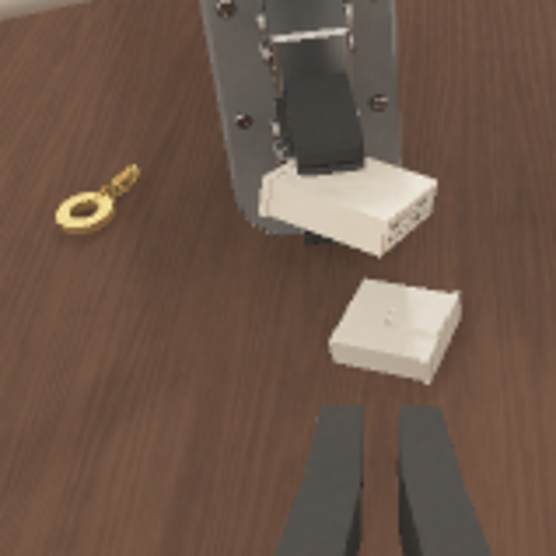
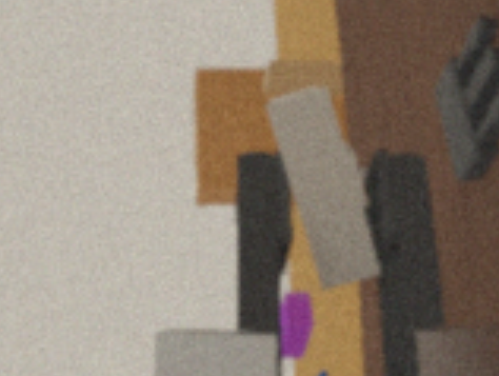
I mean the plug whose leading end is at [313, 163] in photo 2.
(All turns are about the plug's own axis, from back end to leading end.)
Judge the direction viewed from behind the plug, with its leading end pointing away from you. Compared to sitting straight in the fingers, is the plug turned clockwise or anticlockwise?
Anticlockwise
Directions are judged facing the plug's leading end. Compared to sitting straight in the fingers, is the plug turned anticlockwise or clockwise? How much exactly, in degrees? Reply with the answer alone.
Clockwise, 18°
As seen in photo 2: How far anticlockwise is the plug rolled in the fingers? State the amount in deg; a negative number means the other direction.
18
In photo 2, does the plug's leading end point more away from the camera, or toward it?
Away
